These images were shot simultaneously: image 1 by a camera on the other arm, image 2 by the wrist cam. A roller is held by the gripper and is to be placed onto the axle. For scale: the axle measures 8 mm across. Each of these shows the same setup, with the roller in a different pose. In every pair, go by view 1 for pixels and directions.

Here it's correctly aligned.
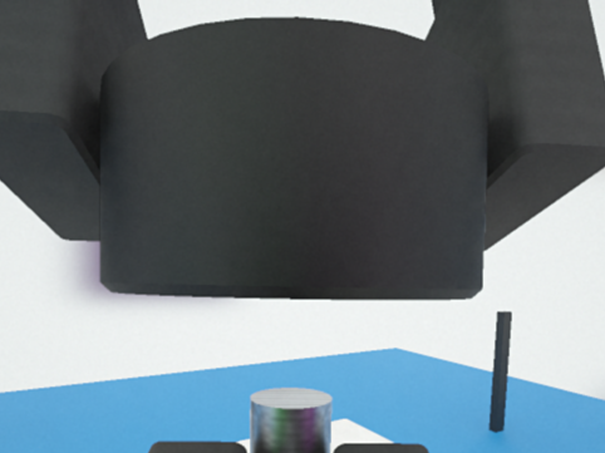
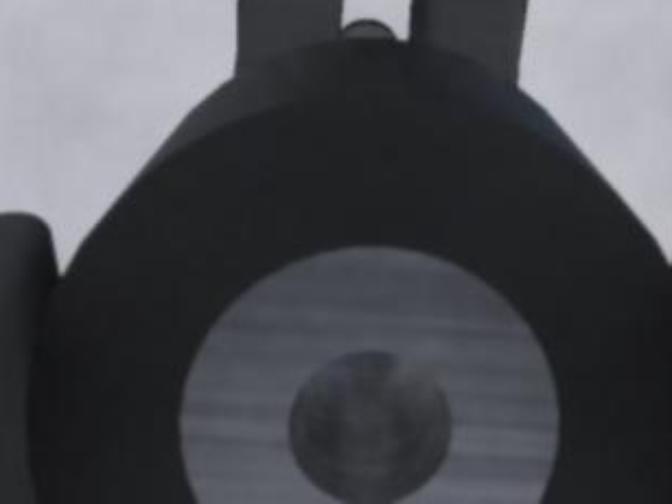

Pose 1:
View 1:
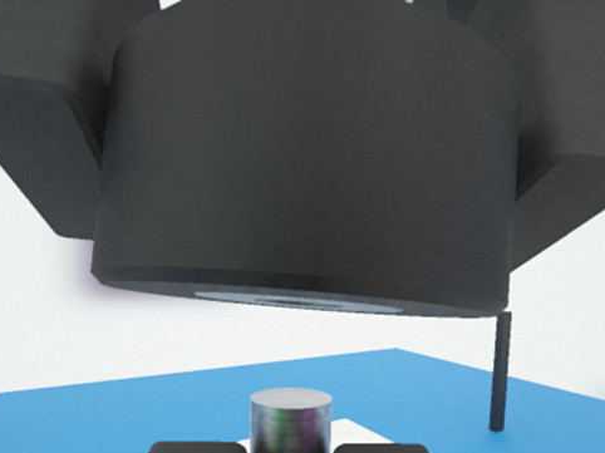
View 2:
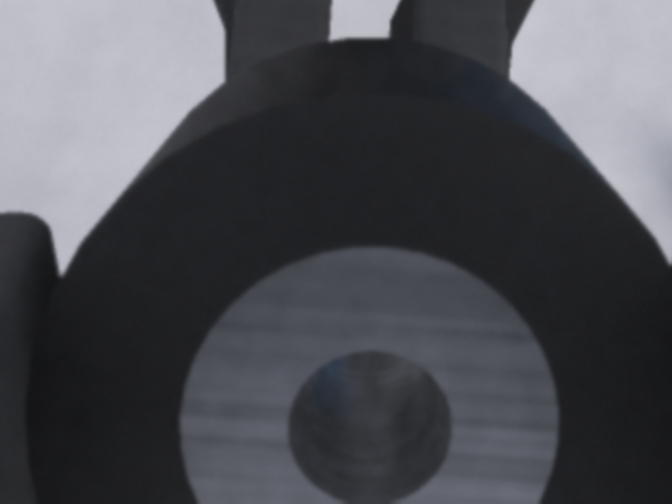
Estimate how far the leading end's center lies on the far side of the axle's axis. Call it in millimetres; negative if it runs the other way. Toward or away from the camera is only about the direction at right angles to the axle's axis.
-3.4
